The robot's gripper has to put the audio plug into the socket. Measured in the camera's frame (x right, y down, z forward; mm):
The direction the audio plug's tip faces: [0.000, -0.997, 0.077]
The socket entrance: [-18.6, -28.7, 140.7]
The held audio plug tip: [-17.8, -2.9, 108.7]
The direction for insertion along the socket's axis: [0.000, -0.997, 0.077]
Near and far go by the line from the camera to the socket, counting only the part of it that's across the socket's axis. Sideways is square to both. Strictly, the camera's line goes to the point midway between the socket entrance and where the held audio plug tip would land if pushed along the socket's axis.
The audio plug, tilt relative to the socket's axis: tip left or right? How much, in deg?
0.0 degrees

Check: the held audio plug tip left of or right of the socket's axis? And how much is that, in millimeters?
3.6 mm left

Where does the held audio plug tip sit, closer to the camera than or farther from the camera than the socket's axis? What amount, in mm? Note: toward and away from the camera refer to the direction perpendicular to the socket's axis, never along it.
29.7 mm closer
